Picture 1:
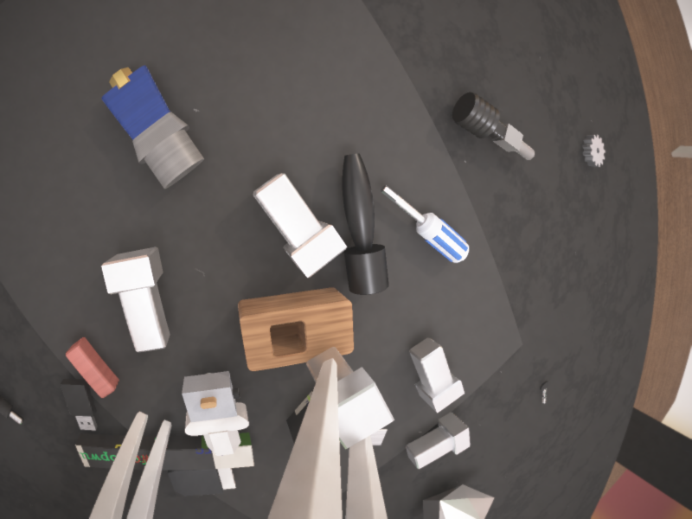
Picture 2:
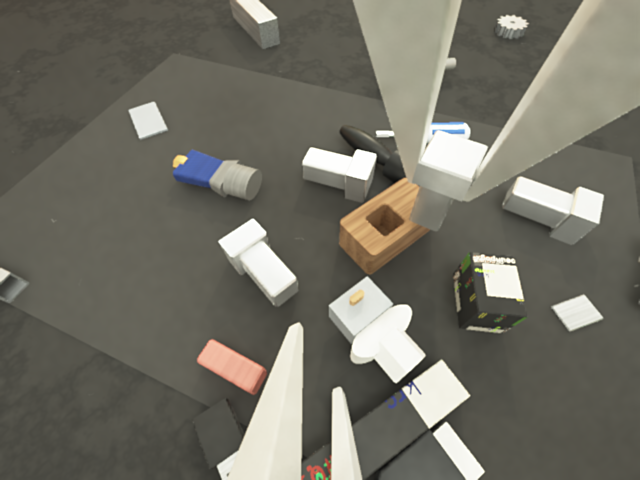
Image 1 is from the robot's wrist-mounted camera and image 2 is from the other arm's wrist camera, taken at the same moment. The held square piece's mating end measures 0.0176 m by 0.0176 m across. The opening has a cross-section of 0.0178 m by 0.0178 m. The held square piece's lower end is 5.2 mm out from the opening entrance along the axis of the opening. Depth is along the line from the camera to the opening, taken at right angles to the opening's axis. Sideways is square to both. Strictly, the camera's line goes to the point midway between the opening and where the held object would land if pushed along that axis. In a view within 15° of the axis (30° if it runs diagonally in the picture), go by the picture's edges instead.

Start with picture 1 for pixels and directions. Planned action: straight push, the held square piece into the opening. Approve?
No. Roll the held square piece 22 deg clockwise, as seen from its tail end. Shift the held square piece 11 mm left and 21 mm towards the camera. Then slide it straight in.
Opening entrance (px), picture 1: (288, 339)
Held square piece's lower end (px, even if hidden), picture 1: (326, 365)
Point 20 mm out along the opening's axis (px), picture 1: (297, 357)
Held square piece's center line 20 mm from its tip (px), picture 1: (338, 384)
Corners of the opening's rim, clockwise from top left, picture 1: (269, 326), (304, 321), (307, 352), (273, 357)
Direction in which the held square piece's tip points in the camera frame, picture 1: [-0.33, -0.19, 0.92]
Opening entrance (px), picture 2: (385, 219)
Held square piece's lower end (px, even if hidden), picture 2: (427, 216)
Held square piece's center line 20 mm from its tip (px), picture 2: (436, 194)
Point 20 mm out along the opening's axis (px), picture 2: (390, 197)
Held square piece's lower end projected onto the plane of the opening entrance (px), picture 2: (425, 221)
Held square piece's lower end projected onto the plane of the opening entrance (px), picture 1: (323, 360)
